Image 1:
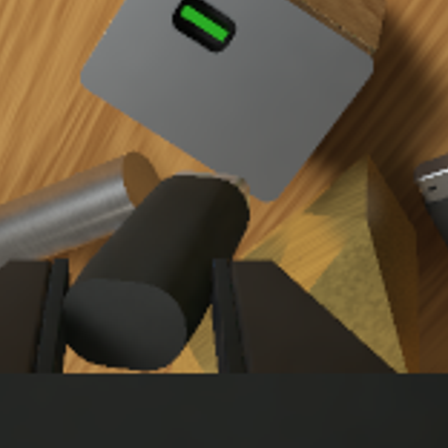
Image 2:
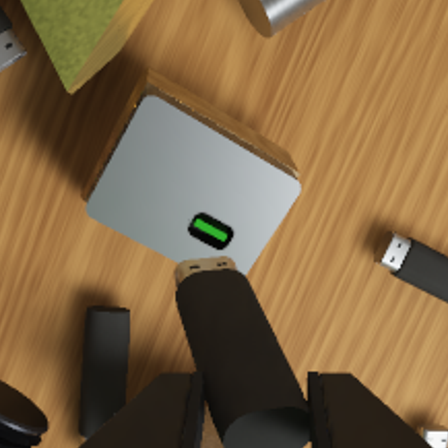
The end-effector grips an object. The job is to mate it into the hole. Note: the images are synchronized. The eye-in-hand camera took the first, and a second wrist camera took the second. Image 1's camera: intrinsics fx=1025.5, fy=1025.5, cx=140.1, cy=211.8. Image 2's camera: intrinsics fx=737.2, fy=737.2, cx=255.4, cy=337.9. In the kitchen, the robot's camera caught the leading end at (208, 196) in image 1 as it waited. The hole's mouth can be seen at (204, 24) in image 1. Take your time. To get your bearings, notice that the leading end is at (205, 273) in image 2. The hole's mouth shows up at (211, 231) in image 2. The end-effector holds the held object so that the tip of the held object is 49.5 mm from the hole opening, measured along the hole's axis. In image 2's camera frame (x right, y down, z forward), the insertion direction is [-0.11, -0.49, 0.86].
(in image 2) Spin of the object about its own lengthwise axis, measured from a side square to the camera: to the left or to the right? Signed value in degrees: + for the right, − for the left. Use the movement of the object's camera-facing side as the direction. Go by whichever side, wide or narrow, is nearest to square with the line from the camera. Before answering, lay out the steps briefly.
Across its leading end, its midline runs from (174, 277) to (235, 270)
Square to the camera, that would run from (176, 285) to (233, 262)
So it's rolled about 18° to the right
Answer: 18
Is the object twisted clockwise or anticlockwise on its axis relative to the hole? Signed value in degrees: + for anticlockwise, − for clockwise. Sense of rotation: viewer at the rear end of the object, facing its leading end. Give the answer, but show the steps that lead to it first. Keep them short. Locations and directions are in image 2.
Across its leading end, its midline runs from (174, 277) to (235, 270)
Matched to the hole, that would run from (178, 262) to (230, 285)
So it's rolled about 32° anticlockwise
Answer: 32
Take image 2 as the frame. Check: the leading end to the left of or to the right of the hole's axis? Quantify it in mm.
Left, 2.4 mm
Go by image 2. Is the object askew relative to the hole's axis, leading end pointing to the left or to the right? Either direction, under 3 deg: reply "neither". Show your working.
Leading end at (205, 273)
30 mm back along its center line: (246, 378)
If it were straight, that would be at (216, 366)
The difference has a component of 27.9 px to the right
At about 7.39 px/mm, that's 27.9 / 7.39 = 3.8 mm
Its rear end leans asin(3.8 / 30) = 7° that way, so its leading end points to the left
Answer: Left
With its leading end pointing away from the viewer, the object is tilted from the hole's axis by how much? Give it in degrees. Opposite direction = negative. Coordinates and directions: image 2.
-5
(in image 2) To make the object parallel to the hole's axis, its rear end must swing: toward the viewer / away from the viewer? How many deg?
Toward, 5 deg
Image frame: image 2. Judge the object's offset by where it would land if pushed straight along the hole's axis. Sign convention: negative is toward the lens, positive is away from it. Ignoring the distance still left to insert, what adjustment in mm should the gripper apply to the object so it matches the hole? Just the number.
12.0
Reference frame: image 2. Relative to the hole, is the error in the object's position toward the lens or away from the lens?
Toward the lens
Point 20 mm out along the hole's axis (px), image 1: (196, 51)
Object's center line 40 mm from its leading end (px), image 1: (127, 317)
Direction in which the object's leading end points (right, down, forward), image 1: [0.24, -0.28, 0.93]
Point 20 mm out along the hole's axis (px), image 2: (216, 265)
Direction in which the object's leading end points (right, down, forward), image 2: [-0.24, -0.55, 0.80]
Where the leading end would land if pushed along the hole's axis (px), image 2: (193, 183)
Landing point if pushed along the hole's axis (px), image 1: (223, 93)
